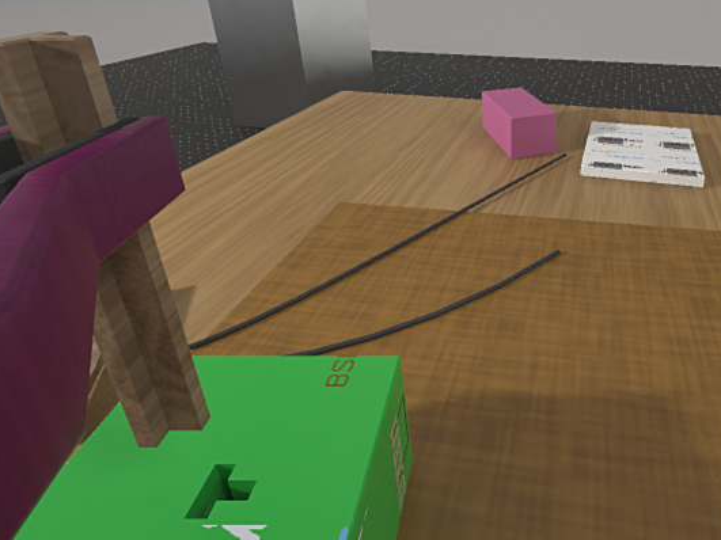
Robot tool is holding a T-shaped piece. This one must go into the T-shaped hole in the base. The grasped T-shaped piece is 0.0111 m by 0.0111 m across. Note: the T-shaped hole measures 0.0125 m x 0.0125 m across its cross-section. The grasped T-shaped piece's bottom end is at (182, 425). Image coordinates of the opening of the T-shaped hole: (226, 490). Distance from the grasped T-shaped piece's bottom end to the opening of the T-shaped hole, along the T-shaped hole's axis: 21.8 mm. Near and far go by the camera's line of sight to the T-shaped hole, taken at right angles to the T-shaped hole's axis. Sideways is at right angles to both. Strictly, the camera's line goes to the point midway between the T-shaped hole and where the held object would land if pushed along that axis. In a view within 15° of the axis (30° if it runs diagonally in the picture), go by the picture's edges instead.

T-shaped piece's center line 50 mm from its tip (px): (115, 232)
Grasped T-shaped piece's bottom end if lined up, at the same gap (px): (205, 425)
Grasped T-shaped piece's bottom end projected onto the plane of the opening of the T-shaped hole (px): (204, 490)
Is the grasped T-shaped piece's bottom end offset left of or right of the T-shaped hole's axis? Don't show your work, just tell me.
Left
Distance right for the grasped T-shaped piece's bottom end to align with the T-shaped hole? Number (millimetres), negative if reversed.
+4
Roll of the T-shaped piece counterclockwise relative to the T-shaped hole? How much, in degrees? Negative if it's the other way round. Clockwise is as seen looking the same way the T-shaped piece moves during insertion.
0.0
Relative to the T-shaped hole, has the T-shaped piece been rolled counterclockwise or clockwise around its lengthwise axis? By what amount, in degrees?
0.0°
